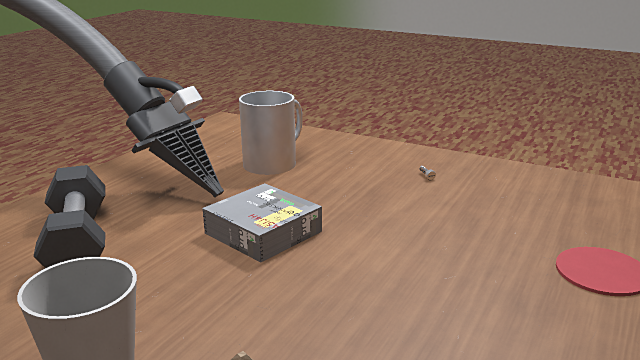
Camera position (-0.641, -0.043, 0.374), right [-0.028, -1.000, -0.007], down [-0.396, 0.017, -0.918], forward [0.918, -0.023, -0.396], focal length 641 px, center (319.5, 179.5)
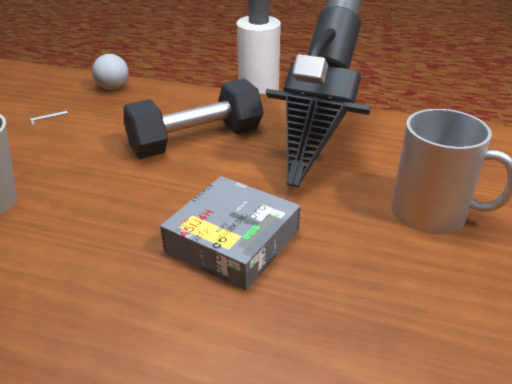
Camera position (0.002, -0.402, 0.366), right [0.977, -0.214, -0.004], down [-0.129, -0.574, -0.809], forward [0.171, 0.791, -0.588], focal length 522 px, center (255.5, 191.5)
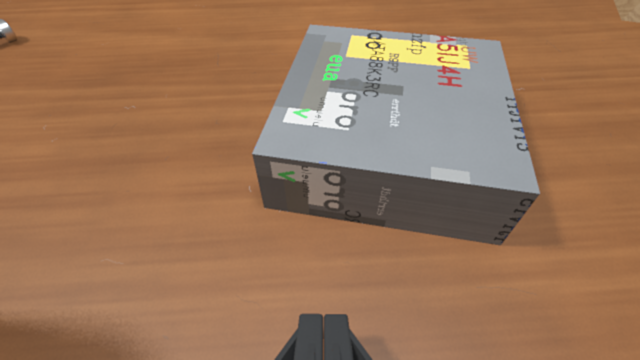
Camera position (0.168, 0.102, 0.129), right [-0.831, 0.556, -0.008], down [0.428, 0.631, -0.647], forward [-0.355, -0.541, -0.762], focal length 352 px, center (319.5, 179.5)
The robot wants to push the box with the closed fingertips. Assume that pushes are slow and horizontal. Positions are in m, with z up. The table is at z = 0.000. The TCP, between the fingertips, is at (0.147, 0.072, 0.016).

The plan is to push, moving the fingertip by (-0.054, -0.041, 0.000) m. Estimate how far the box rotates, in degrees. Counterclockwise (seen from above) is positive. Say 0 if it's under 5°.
0
